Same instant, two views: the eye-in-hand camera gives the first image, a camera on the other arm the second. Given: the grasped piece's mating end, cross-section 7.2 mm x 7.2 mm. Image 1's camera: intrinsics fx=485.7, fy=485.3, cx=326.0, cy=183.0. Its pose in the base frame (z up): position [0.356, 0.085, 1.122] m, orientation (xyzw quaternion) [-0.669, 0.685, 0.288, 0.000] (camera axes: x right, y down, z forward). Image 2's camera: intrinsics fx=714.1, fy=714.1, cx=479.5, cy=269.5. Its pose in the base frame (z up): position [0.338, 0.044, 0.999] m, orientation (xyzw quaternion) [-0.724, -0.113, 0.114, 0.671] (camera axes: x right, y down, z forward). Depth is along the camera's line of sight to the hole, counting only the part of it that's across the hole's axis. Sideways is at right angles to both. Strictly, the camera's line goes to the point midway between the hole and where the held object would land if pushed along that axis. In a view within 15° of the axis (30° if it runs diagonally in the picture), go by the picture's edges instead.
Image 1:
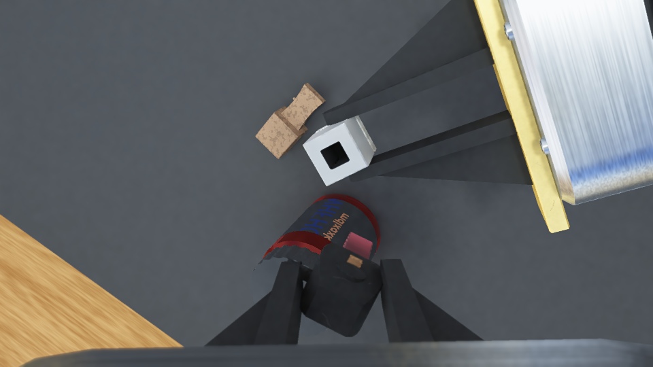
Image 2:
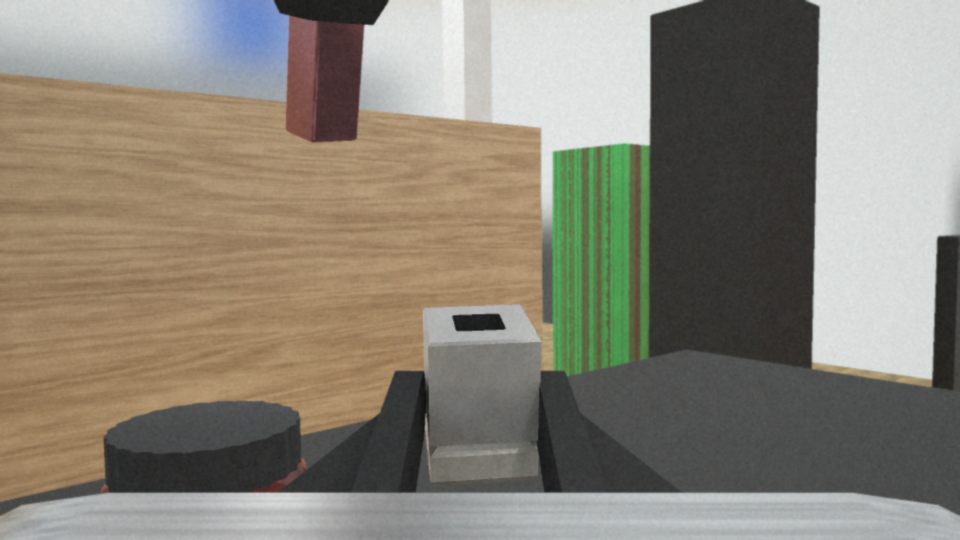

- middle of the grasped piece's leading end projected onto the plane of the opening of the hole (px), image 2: (332, 331)

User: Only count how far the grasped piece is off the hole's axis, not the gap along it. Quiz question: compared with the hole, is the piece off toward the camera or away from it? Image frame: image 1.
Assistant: Away from it

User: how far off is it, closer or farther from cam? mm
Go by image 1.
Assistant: farther, 12 mm
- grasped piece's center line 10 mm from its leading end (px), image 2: (325, 60)
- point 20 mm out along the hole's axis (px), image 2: (478, 192)
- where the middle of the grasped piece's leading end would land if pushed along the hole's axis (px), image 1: (370, 209)
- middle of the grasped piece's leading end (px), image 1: (356, 247)

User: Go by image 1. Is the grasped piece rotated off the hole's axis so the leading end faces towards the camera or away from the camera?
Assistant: away

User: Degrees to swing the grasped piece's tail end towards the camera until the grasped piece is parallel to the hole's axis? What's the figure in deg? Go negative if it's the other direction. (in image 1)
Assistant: -9.3
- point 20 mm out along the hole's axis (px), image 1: (321, 174)
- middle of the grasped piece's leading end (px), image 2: (321, 135)
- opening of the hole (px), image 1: (334, 155)

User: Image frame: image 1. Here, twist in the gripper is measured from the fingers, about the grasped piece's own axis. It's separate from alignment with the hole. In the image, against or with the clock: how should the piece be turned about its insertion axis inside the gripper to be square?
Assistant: against the clock

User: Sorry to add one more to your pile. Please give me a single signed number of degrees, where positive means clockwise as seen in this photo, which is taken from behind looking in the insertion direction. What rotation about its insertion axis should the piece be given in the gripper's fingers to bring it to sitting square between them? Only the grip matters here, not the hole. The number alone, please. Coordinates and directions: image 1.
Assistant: -26.2
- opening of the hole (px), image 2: (478, 322)
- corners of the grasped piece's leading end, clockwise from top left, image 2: (284, 130), (329, 129), (358, 140), (312, 143)
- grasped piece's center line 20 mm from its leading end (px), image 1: (347, 272)
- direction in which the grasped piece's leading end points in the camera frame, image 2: [-0.13, 0.92, 0.36]
